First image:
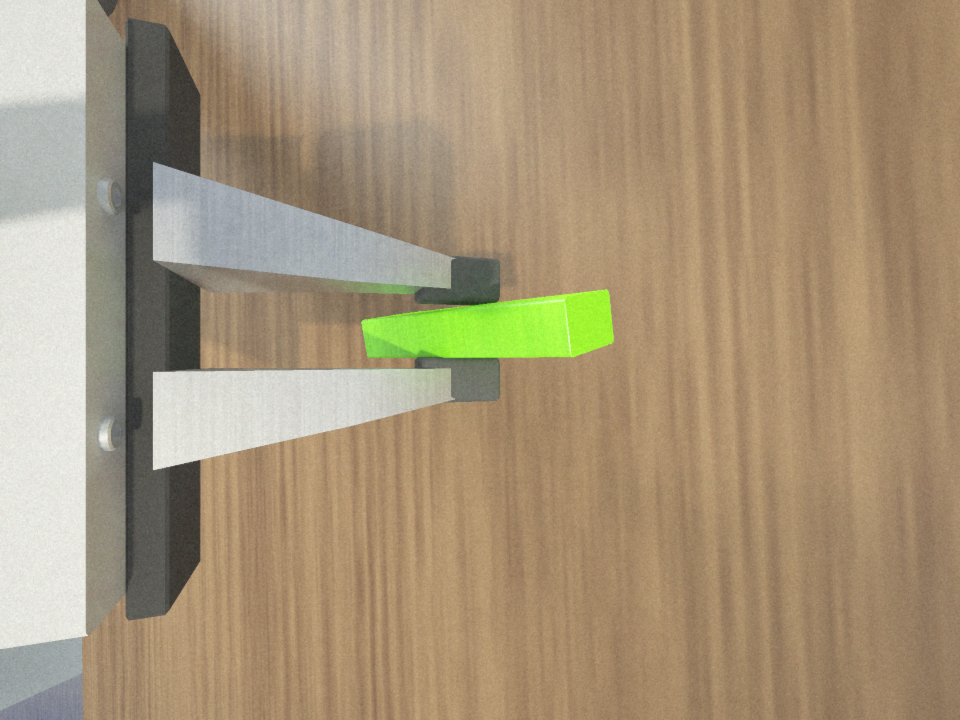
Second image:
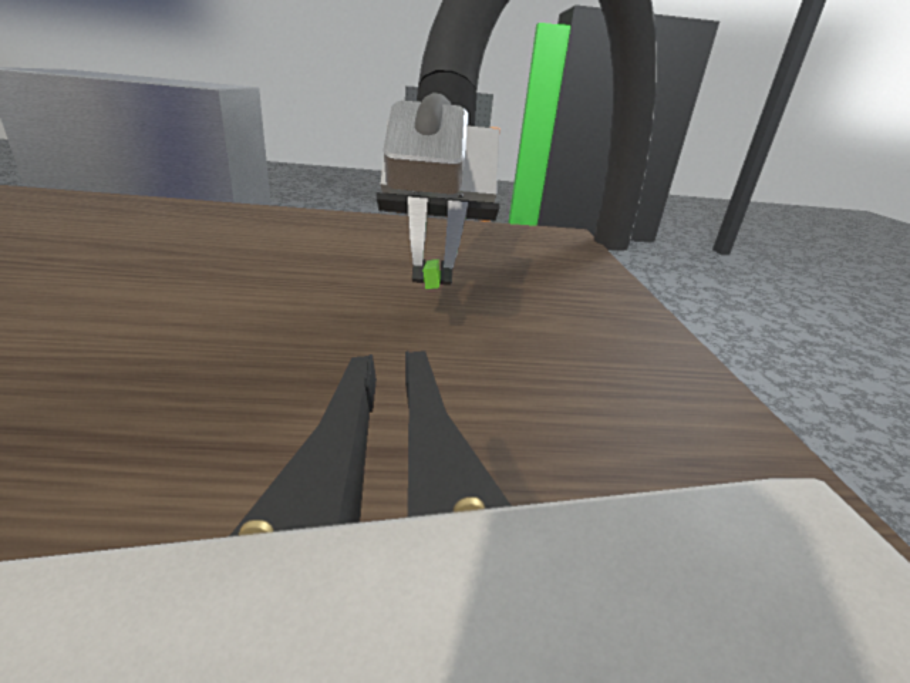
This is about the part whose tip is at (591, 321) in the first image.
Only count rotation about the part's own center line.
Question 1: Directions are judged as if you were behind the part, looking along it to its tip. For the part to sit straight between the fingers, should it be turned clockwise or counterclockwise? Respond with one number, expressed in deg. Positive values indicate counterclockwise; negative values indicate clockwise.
11
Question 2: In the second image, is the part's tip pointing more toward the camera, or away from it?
toward
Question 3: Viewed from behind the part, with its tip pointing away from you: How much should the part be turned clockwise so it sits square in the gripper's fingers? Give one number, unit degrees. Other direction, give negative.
-11
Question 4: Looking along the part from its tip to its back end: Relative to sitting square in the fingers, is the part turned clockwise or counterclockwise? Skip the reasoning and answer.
counterclockwise
